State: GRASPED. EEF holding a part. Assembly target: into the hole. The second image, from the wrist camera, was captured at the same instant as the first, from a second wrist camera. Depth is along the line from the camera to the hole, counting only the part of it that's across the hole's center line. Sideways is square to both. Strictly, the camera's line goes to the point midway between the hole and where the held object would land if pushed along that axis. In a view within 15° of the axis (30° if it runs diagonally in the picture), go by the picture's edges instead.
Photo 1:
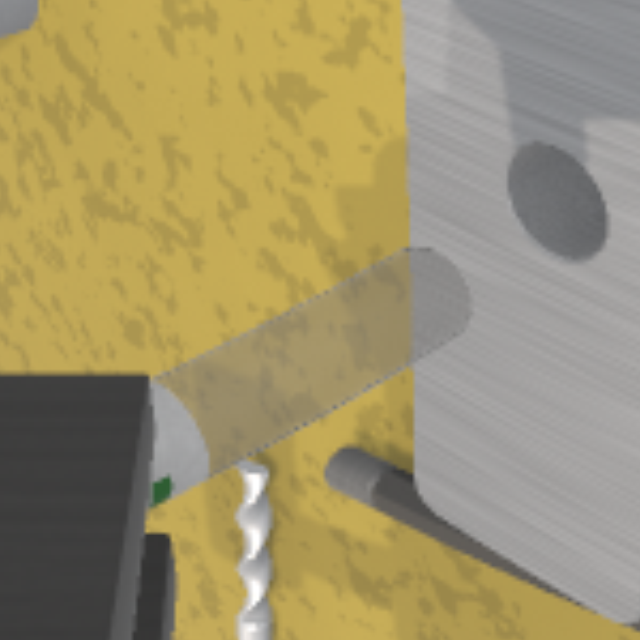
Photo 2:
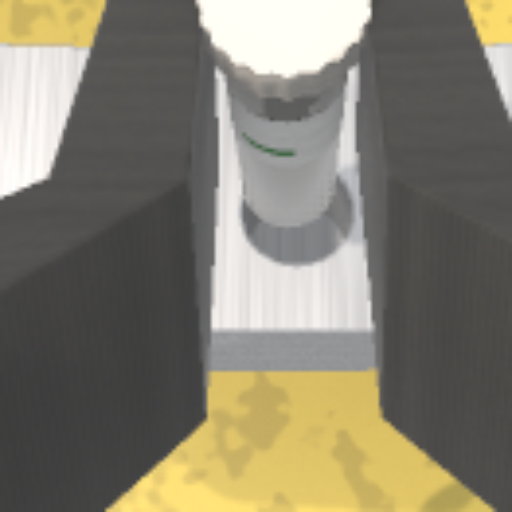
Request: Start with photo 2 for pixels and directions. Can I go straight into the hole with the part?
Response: Yes. It's lined up and straight, so guide it straight in.
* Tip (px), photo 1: [437, 288]
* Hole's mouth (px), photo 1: [553, 203]
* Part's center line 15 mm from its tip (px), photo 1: [302, 365]
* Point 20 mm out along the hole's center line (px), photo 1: [393, 299]
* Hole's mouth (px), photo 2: [297, 211]
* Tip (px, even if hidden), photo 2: [288, 185]
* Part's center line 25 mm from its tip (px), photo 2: [287, 121]
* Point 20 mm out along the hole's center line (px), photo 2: [297, 169]
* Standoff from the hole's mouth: 15.5 mm
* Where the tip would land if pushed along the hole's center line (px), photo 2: [289, 216]
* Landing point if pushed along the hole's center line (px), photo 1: [558, 214]
